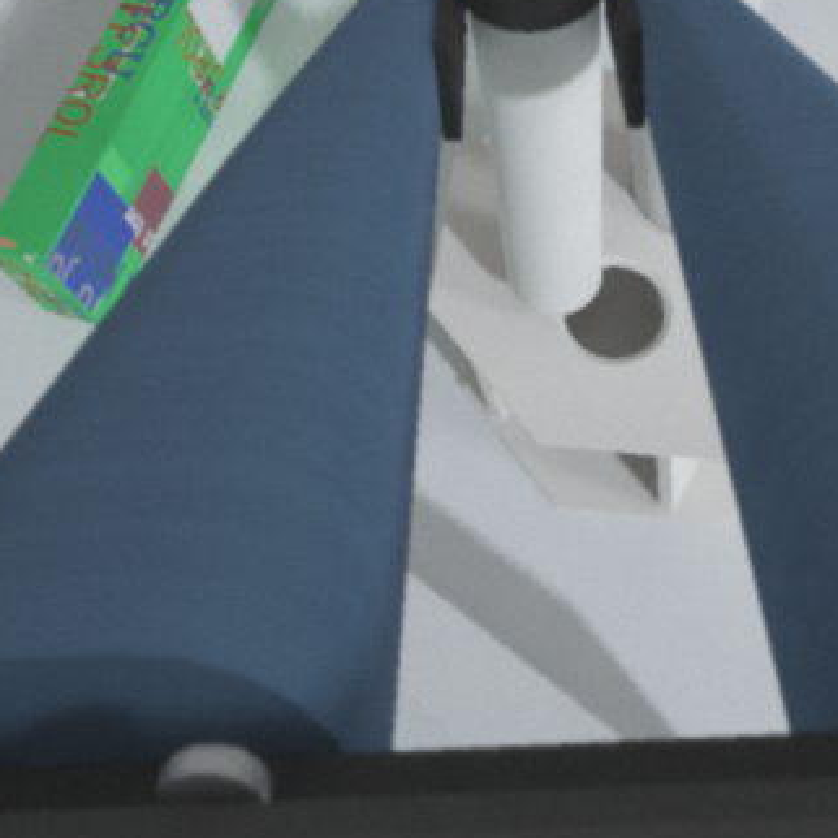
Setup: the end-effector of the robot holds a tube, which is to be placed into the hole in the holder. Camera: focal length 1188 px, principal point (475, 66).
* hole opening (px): (613, 308)
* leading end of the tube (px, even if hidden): (554, 273)
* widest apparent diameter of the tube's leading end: 84 px
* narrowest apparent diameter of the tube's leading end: 76 px
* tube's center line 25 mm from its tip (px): (549, 210)
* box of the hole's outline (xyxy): [562, 262, 664, 357]
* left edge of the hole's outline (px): (563, 316)
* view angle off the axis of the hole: 24°
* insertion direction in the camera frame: [0.14, 0.57, 0.81]
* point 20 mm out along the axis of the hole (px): (608, 263)
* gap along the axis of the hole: 5 mm
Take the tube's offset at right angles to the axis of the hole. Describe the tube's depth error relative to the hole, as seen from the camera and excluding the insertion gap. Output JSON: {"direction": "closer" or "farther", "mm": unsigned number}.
{"direction": "farther", "mm": 7}
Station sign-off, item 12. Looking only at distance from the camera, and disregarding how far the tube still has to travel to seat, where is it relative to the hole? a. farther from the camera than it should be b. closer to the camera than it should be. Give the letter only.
a
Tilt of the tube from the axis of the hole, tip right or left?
left
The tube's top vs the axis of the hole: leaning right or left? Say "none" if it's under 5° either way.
none
